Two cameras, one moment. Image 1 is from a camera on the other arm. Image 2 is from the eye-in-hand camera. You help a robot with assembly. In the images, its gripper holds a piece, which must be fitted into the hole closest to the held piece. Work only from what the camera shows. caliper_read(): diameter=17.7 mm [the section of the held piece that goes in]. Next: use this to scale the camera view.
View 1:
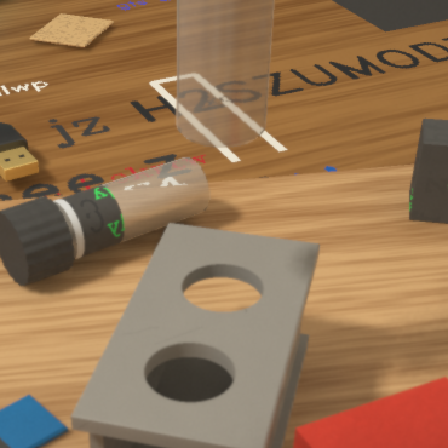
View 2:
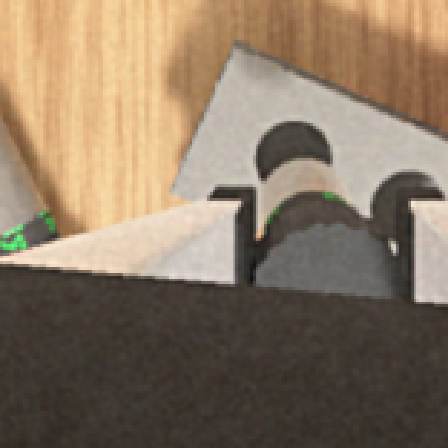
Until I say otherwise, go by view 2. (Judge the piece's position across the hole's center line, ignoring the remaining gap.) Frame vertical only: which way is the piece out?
Toward the bottom
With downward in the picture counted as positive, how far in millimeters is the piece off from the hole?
+1.7 mm
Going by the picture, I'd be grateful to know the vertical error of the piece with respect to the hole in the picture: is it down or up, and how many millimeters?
Down, 1.7 mm
